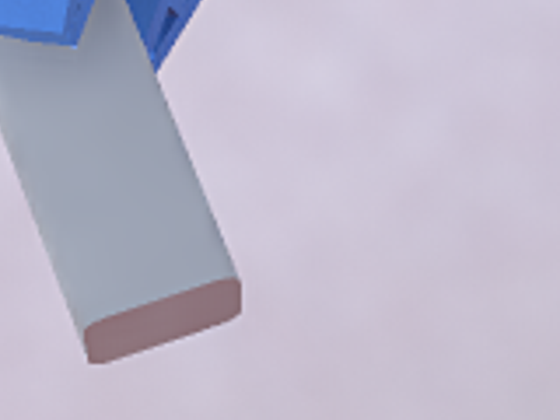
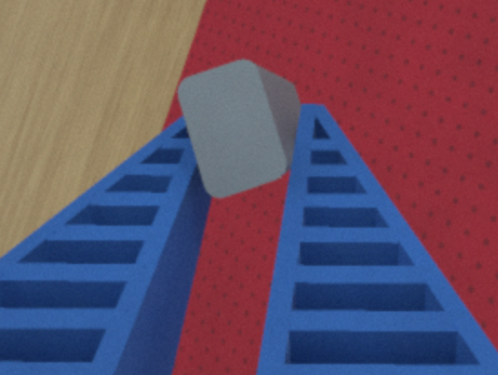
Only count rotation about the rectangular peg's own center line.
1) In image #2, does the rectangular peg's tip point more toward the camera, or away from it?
Away
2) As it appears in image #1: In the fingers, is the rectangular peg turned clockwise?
Yes
